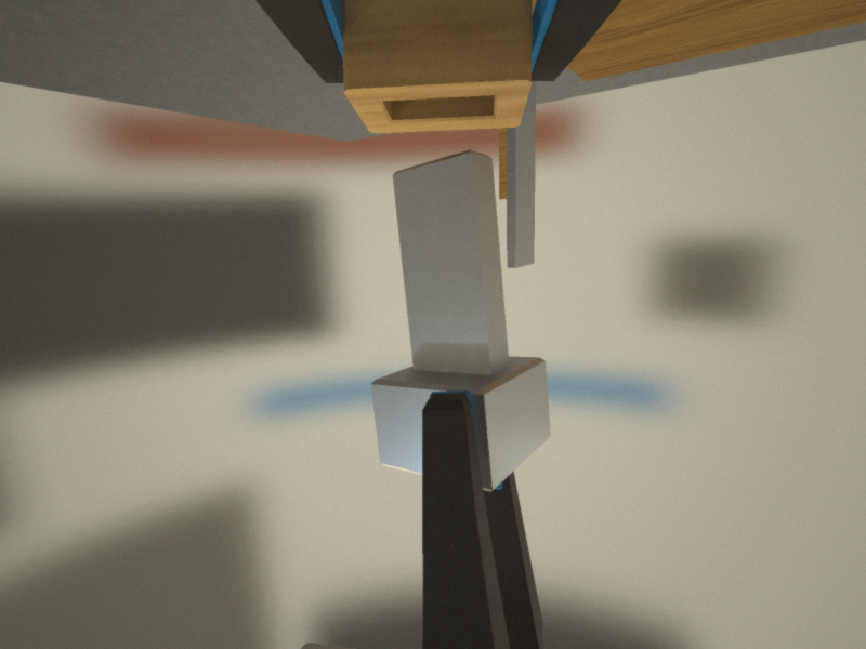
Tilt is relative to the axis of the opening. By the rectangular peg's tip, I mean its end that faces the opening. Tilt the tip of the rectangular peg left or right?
Right

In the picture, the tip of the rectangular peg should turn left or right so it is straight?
right

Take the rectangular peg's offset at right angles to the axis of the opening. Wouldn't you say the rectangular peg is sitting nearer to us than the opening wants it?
Yes

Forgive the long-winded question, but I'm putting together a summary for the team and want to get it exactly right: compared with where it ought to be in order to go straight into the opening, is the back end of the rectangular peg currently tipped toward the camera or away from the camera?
Away

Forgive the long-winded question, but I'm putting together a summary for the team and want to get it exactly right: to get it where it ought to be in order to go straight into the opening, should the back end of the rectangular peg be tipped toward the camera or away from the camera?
Toward
